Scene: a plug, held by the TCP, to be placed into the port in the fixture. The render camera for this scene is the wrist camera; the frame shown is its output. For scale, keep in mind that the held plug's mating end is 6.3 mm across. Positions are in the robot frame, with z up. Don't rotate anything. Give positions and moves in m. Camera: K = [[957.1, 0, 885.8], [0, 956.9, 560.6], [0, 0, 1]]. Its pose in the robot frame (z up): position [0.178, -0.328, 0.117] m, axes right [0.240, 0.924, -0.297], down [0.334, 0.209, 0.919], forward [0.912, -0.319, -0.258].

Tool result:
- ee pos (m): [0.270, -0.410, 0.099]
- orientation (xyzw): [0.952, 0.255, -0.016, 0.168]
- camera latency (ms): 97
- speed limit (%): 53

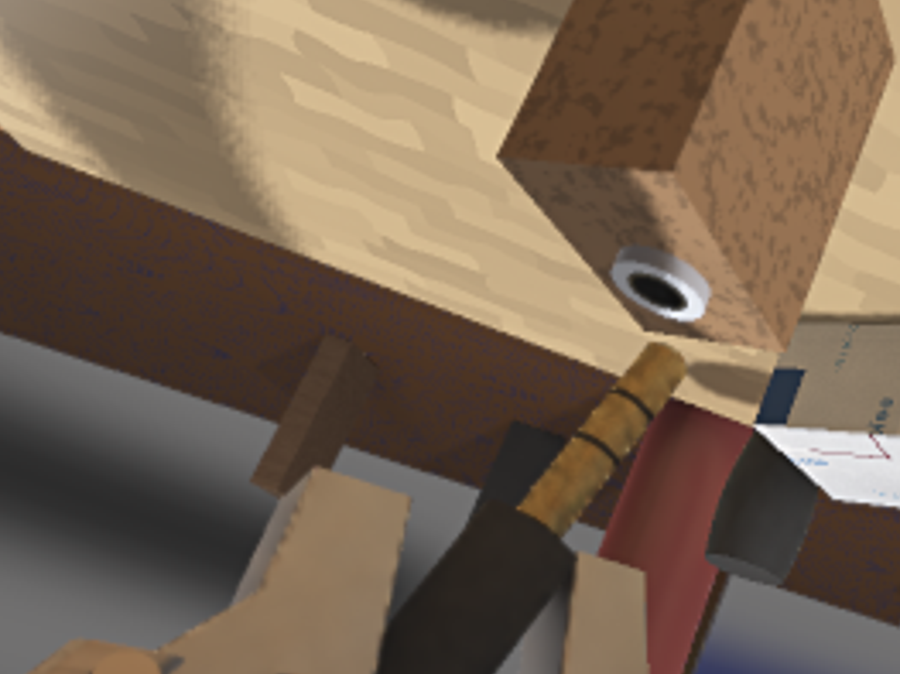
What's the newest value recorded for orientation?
[0.952, 0.255, -0.016, 0.168]

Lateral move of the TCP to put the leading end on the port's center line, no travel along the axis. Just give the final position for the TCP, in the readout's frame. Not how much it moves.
[0.269, -0.415, 0.099]

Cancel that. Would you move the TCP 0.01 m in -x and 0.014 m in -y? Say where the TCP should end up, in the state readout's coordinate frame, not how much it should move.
[0.260, -0.424, 0.099]
